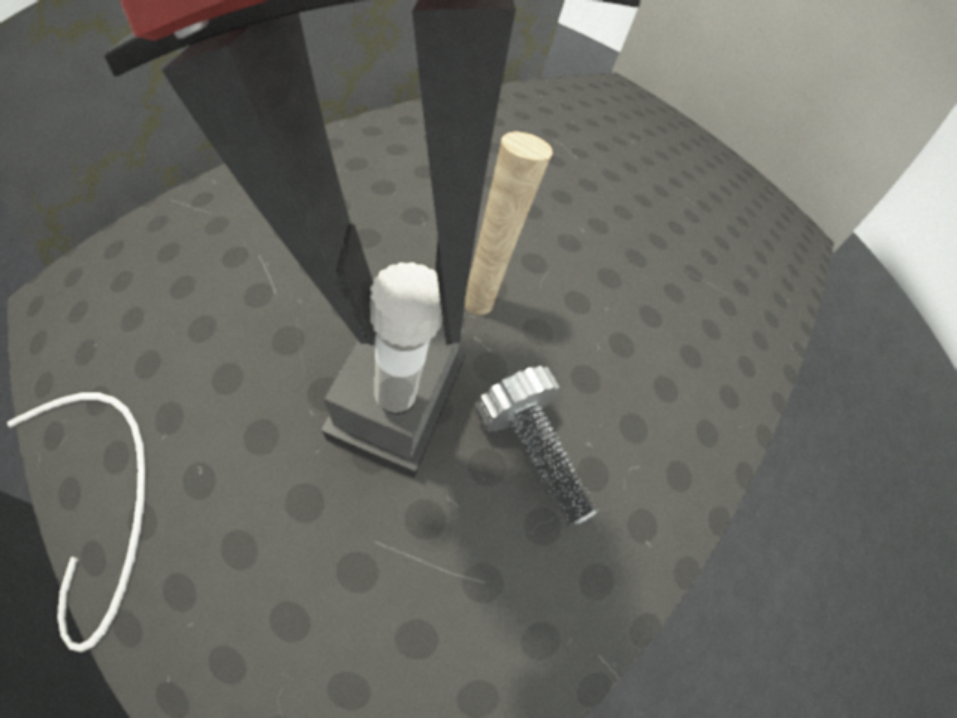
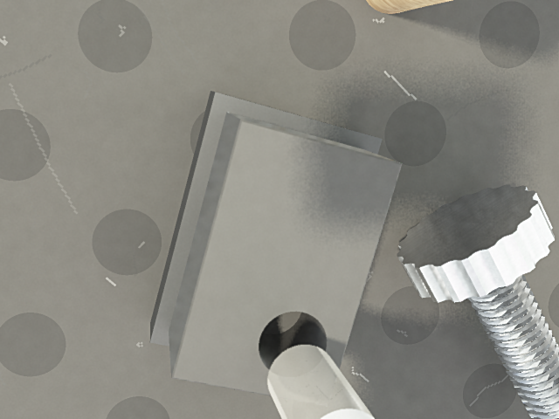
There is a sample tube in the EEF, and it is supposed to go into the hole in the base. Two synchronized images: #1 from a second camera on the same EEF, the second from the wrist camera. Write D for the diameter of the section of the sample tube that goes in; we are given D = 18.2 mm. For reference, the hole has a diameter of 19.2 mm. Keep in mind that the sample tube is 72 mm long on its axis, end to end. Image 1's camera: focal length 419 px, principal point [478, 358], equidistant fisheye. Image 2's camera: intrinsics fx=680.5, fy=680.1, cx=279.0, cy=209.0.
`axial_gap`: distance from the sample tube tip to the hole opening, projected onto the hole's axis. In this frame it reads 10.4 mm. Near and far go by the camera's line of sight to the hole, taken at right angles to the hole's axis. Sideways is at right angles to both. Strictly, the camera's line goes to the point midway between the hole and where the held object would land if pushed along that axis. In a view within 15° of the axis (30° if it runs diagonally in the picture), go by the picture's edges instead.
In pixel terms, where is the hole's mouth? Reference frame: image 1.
[396, 395]
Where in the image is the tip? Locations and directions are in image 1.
[395, 394]
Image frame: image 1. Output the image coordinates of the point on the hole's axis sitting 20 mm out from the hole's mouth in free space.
[396, 375]
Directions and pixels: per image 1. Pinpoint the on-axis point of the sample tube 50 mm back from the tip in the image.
[403, 332]
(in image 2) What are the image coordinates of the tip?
[300, 375]
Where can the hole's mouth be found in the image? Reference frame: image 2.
[293, 344]
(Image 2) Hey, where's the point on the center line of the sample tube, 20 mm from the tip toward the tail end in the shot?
[322, 413]
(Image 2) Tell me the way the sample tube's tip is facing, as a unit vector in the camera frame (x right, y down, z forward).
[-0.22, -0.20, 0.95]
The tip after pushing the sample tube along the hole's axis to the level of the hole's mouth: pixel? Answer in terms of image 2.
[292, 359]
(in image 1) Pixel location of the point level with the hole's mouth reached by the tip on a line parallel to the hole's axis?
[394, 403]
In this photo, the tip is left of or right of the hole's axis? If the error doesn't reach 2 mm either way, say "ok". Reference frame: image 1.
ok
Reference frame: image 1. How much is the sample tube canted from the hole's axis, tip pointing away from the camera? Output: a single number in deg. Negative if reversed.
1
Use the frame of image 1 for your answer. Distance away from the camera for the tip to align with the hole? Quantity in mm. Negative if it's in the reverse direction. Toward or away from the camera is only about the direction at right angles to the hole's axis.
4.4
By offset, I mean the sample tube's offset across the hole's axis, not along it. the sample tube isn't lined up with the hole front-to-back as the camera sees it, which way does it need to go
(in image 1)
back, away from the camera
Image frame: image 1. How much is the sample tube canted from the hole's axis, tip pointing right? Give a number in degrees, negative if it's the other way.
-3
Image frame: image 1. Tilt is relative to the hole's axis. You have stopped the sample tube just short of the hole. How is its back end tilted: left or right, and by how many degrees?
Right, 3°
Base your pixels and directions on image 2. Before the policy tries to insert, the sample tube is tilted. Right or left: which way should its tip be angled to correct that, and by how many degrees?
Right, 2 degrees
